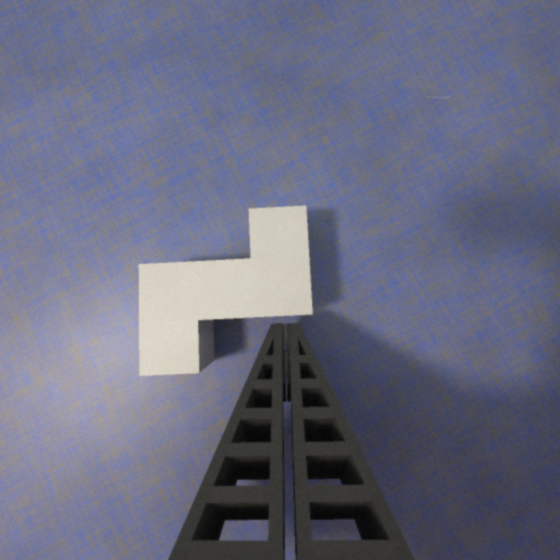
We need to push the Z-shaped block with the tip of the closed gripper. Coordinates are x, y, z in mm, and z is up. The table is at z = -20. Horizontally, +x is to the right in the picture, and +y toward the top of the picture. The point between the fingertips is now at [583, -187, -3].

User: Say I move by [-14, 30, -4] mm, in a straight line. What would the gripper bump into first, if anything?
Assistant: The Z-shaped block

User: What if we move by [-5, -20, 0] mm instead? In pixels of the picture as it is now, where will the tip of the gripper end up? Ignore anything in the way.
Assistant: [274, 381]

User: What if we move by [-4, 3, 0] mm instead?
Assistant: [276, 327]
